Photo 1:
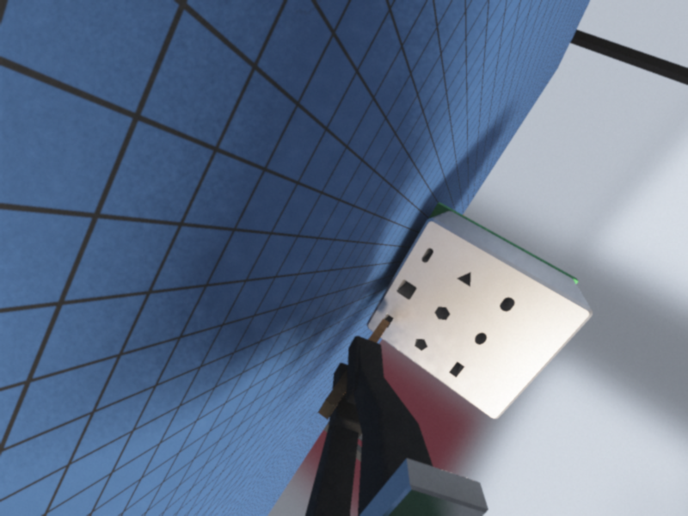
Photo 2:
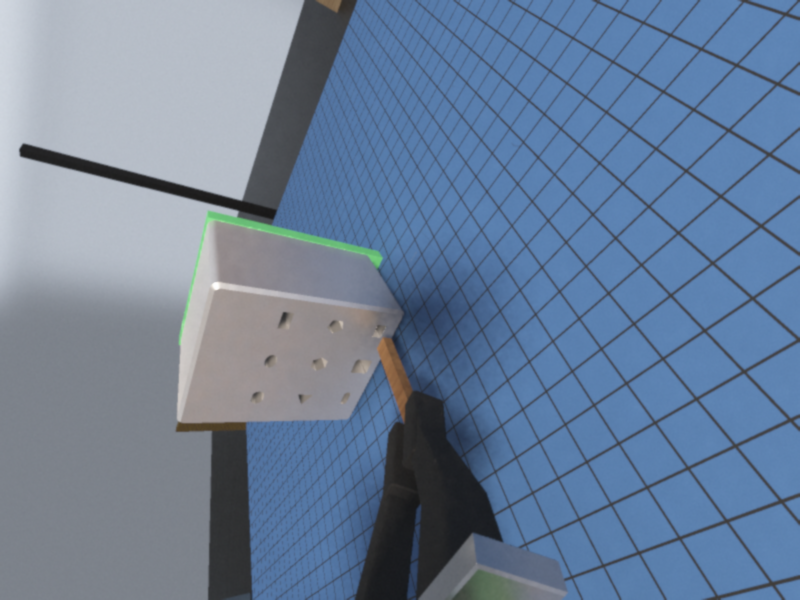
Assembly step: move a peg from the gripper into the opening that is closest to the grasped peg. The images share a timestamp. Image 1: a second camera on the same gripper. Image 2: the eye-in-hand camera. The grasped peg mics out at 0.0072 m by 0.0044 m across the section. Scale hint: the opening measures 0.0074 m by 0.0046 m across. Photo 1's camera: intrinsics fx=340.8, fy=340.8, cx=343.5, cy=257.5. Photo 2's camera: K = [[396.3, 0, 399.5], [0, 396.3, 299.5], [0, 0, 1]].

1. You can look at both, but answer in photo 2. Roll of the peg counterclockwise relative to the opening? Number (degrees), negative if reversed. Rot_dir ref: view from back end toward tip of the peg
0.1
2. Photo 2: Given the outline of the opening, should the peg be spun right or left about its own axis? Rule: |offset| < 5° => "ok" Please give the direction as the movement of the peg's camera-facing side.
ok
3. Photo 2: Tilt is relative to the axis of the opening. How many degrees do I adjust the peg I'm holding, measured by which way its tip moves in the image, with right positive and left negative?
-4.3°
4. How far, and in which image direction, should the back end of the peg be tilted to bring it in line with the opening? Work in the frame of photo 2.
4.3° to the right
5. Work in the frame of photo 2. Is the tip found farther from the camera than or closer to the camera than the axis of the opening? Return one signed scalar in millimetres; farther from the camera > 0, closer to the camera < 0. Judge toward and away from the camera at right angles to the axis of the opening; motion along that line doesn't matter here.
0.2
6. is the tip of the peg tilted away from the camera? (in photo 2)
yes
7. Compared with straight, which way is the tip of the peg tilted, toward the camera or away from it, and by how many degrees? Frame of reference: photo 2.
Away from the camera, 1.9°
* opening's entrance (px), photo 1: [387, 320]
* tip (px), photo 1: [383, 325]
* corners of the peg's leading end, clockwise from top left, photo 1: [383, 318], [389, 322], [383, 332], [377, 327]
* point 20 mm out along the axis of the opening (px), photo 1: [375, 333]
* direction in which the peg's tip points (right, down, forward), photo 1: [0.37, -0.21, 0.91]
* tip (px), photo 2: [383, 343]
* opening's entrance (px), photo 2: [379, 331]
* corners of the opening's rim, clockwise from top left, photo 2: [378, 325], [386, 326], [380, 337], [372, 336]
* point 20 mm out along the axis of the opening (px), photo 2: [394, 360]
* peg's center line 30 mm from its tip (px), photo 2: [402, 391]
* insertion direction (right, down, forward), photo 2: [-0.37, -0.58, 0.73]
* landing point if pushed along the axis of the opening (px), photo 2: [378, 332]
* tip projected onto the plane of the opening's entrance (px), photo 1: [388, 320]
